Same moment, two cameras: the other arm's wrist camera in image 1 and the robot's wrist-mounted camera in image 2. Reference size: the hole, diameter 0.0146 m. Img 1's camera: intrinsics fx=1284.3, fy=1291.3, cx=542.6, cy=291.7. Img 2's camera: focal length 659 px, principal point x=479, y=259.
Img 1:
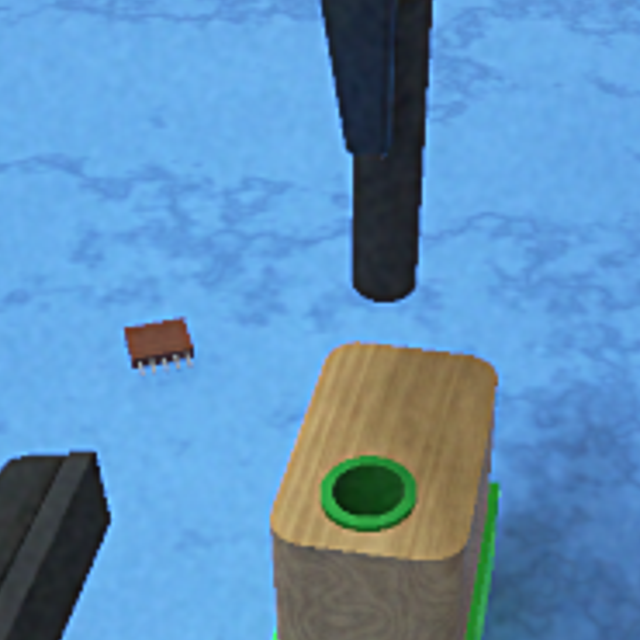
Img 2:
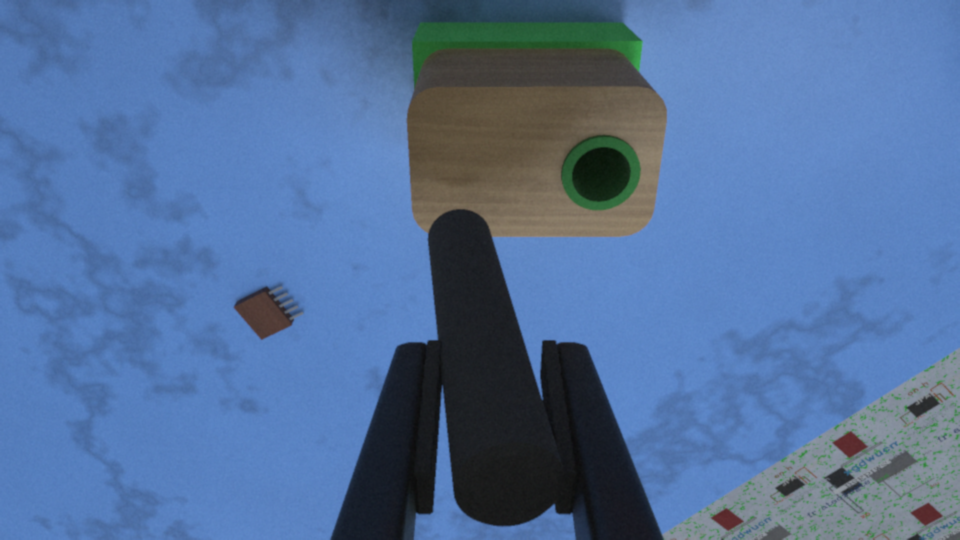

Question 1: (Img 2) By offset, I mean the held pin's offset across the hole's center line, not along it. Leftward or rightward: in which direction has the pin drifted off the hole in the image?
Leftward
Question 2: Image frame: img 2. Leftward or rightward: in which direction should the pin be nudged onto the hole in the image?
Rightward
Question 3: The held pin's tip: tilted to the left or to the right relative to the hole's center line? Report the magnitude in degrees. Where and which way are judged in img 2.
7 degrees left
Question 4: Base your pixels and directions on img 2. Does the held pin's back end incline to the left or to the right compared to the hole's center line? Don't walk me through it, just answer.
right
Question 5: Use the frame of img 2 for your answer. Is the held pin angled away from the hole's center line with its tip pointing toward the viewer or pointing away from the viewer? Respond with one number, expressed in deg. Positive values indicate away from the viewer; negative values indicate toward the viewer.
1
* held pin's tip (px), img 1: x=384, y=283
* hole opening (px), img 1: x=368, y=490
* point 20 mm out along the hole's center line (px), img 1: x=368, y=416
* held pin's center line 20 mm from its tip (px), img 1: x=386, y=211
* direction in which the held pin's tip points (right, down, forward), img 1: [-0.11, 0.72, 0.69]
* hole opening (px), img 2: x=601, y=174
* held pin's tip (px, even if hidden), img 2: x=459, y=236
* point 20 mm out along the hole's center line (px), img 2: x=615, y=209
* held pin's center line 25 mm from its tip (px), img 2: x=470, y=294
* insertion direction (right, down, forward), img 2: [0.00, -0.49, 0.87]
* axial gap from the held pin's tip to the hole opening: 26 mm
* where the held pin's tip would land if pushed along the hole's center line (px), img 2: x=461, y=189
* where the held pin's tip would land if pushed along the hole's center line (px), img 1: x=383, y=376
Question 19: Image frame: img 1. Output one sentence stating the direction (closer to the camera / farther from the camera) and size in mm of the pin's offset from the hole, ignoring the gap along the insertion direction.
The pin is 35 mm farther from the camera.
